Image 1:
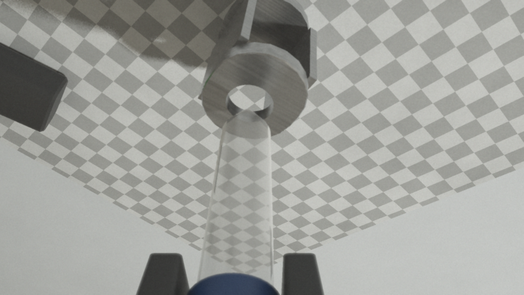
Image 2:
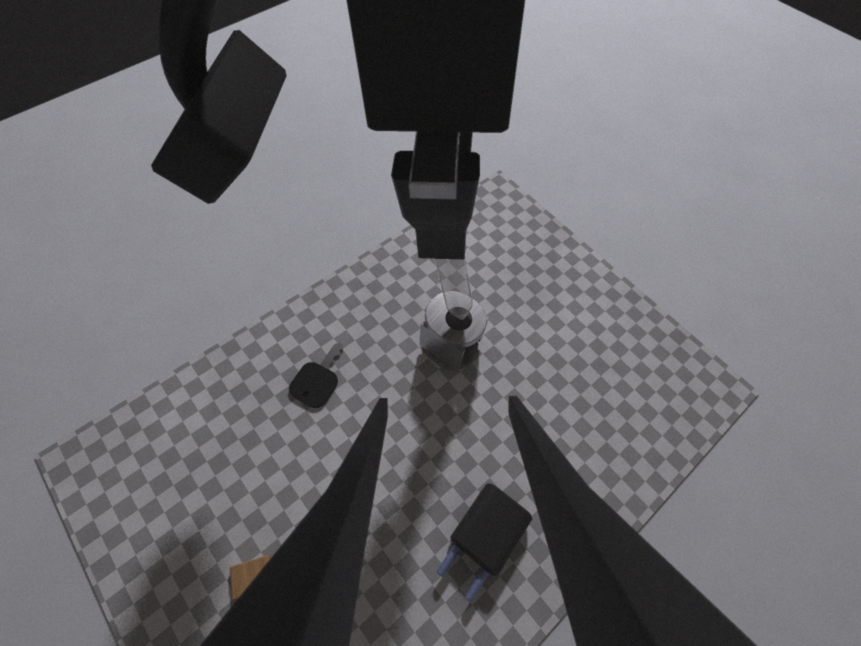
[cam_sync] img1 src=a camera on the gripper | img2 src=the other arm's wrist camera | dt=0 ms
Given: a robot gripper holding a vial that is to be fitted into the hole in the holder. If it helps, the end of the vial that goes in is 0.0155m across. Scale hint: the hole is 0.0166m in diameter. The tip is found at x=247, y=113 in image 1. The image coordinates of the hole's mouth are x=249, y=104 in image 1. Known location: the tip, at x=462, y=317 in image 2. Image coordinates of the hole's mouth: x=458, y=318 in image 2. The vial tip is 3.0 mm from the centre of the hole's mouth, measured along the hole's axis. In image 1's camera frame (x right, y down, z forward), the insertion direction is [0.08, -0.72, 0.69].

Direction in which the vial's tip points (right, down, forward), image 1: [0.00, -0.55, 0.83]
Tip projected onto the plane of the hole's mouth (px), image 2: x=461, y=319
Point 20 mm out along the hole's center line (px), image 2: x=462, y=302

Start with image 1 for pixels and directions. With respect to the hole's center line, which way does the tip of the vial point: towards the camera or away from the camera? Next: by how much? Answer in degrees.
14° away
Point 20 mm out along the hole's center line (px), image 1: x=242, y=146
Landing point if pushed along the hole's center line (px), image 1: x=248, y=107

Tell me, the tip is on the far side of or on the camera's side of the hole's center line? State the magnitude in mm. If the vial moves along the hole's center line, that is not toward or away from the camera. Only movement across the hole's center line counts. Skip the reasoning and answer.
1.7 mm to the far side

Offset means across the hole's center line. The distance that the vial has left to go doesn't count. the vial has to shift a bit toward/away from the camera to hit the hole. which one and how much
toward, 1.7 mm
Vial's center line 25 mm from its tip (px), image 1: x=244, y=154

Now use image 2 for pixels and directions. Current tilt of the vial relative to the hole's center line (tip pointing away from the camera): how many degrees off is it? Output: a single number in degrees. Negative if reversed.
-3

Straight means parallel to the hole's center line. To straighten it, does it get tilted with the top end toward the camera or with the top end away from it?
Top toward
